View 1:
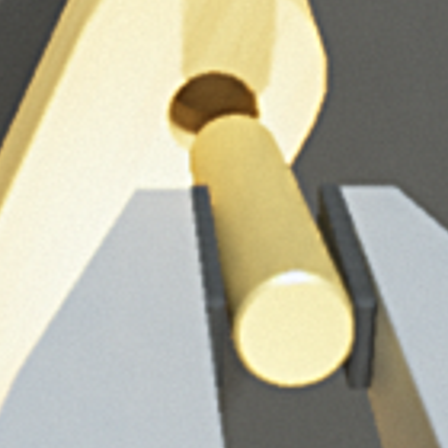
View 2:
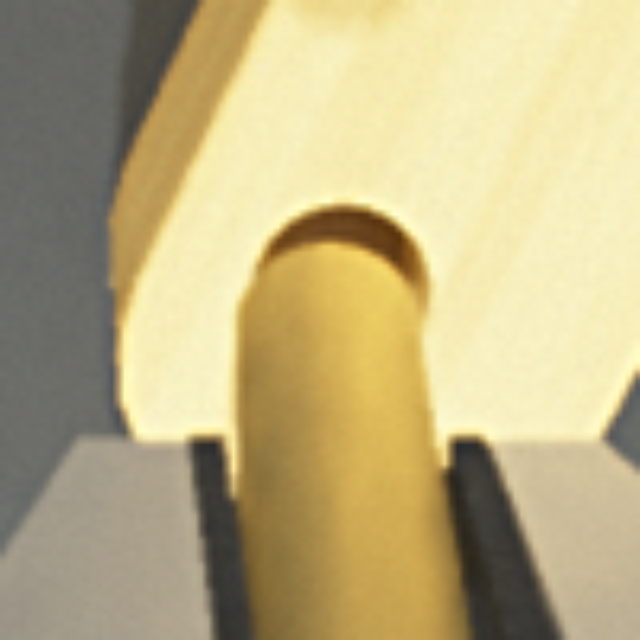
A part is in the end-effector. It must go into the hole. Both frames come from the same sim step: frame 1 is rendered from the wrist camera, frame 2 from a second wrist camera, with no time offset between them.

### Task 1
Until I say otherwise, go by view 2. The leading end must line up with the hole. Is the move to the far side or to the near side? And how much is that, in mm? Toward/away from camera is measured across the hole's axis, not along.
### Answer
Far side, 1.4 mm
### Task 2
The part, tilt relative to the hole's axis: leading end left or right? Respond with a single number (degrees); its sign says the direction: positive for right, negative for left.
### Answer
4
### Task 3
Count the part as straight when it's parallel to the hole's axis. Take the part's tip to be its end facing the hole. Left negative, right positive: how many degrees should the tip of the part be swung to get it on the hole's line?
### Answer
-4°
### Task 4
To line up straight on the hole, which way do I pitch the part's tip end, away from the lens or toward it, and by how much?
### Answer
Away from the lens, 6°
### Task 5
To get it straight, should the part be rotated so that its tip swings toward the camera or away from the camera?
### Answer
Away from the camera
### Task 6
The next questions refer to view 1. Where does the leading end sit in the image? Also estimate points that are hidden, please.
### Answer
[234, 158]
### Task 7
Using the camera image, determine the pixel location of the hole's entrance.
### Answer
[213, 115]
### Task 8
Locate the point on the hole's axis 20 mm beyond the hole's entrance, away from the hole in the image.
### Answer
[223, 193]
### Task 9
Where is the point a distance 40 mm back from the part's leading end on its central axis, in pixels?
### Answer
[285, 304]
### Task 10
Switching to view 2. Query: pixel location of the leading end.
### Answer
[325, 327]
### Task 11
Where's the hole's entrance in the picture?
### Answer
[341, 291]
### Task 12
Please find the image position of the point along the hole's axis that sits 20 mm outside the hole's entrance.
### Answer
[376, 407]
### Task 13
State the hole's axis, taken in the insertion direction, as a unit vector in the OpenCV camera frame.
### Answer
[-0.01, -0.36, 0.93]
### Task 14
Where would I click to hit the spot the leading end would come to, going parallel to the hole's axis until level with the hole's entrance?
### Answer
[310, 275]
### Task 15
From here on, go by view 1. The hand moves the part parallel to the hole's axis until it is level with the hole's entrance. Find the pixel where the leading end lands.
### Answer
[228, 123]
